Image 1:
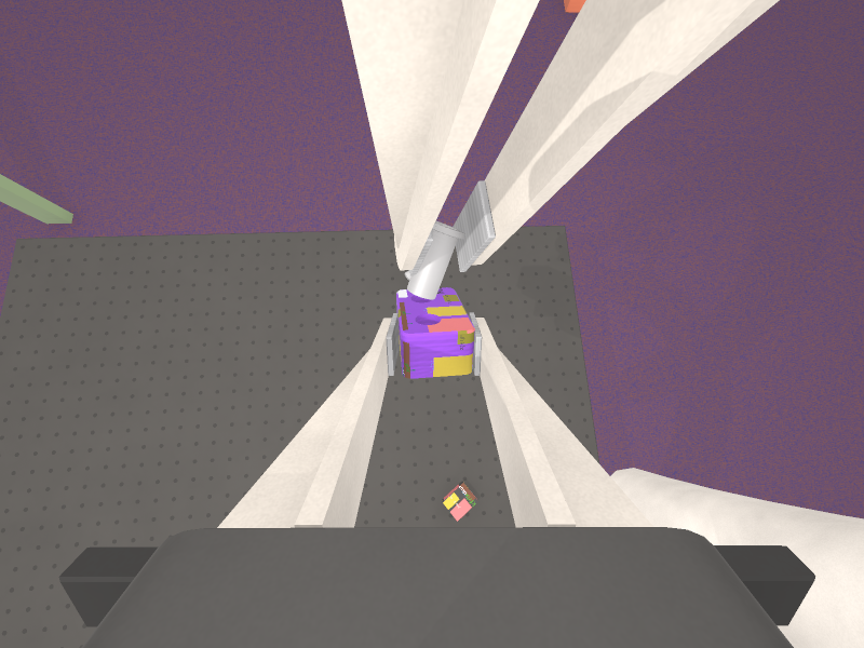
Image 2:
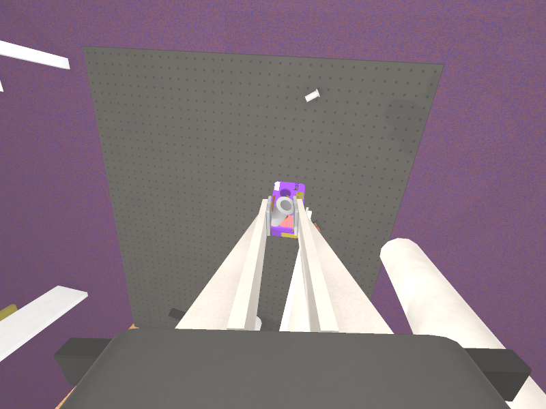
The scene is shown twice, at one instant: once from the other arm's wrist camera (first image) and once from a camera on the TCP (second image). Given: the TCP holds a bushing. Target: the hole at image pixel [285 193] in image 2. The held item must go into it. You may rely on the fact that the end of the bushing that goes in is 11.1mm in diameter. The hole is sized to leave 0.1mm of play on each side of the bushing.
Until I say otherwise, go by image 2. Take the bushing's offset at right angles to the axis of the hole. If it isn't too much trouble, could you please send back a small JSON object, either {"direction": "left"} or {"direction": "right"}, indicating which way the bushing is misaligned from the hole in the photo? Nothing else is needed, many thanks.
{"direction": "left"}

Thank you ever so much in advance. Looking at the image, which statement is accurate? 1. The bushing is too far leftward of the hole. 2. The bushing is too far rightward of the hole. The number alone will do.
1

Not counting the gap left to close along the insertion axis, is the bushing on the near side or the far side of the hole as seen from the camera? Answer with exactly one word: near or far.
near

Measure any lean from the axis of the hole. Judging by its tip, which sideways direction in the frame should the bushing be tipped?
Right

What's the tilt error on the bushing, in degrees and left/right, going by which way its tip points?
20.7° left

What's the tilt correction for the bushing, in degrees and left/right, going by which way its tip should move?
20.7° right
